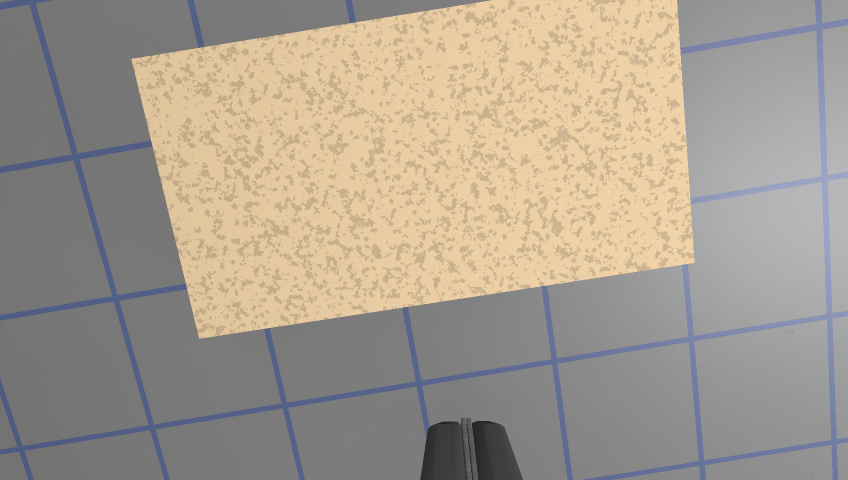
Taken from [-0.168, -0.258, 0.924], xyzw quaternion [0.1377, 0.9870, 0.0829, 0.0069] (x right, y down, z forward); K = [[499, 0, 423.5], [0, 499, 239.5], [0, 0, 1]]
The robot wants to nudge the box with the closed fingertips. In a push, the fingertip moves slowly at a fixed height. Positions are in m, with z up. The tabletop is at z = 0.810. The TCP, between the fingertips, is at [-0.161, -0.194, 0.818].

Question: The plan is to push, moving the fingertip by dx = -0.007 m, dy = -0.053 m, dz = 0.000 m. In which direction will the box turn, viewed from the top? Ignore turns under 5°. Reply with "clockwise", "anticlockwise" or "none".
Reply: none

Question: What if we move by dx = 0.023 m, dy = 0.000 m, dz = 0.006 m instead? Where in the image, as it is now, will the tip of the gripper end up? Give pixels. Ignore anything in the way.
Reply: [366, 478]
